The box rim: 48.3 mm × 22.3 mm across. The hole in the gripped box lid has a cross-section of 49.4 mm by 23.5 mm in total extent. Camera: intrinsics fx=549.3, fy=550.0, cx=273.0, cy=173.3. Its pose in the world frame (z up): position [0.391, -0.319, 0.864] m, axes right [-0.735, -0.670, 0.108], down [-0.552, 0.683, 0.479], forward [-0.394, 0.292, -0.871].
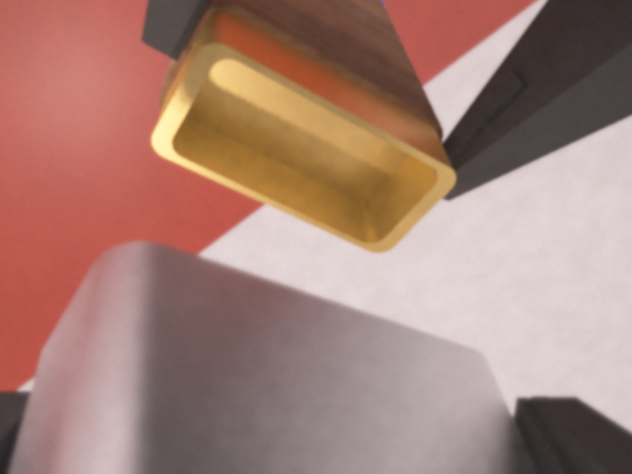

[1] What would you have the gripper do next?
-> Swing the gripped box lid's rear end 5 degrees left and 3 degrees to the near side, pivoting on its leading end. Move the gripped box lid 5.2 mm right and 6.7 mm to the near side. Then guide it straight on.
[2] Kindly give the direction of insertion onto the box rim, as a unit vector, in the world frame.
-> [0.00, -0.16, -0.99]
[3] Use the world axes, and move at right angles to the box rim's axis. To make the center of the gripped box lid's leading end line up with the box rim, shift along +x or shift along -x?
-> +x
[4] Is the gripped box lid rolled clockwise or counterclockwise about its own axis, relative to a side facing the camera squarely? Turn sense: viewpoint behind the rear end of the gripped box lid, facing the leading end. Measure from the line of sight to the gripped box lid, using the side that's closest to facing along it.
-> Clockwise
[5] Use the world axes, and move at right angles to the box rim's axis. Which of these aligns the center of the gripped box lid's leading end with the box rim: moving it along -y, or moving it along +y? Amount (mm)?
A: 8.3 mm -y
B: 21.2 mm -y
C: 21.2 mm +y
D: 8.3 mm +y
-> A
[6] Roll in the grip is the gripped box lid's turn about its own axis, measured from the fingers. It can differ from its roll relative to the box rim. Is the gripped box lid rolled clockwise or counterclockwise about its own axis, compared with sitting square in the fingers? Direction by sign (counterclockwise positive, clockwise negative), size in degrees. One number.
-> -31
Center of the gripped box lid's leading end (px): (278, 364)
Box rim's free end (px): (307, 162)
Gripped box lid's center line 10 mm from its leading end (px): (287, 446)
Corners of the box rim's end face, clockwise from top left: (207, 34), (464, 175), (383, 258), (145, 148)
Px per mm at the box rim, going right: 6.1
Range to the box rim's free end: 9.1 cm
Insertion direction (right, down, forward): [0.00, -0.58, 0.81]
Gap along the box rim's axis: 33.7 mm
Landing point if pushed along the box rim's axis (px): (277, 195)
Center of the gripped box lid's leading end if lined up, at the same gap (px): (321, 327)
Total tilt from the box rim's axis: 6 degrees
